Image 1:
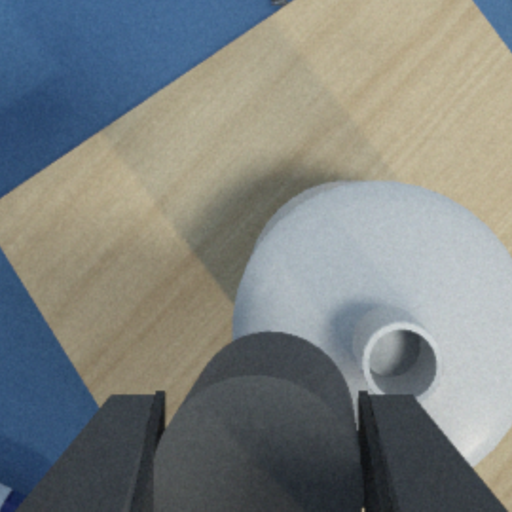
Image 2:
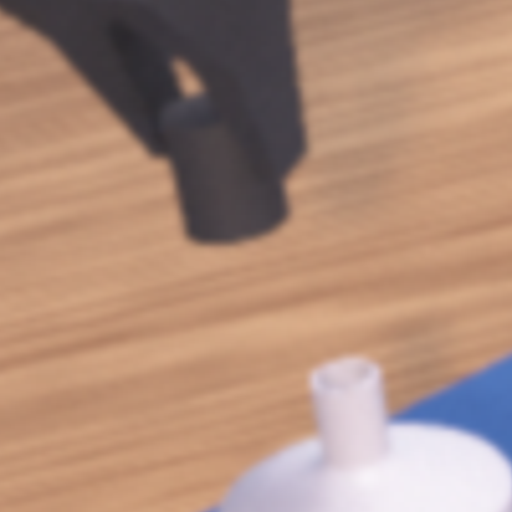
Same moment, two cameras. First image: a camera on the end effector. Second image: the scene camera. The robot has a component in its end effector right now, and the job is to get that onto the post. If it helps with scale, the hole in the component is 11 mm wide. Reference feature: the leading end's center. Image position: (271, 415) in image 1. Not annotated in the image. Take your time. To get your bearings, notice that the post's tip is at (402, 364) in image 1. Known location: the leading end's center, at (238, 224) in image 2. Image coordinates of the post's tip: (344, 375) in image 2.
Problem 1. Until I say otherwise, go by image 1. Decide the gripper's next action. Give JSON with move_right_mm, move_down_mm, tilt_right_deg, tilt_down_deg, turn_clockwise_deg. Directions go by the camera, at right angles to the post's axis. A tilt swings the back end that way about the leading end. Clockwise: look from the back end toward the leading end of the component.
{"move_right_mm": 15.7, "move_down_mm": -0.2, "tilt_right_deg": 3, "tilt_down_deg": 0, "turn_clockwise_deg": 0}
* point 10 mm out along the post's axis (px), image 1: (416, 384)
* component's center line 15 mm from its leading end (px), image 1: (260, 469)
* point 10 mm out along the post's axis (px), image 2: (334, 313)
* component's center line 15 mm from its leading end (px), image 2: (218, 130)
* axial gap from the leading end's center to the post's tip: 21.8 mm
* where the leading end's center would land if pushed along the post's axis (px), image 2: (261, 358)
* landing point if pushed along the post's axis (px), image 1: (273, 365)
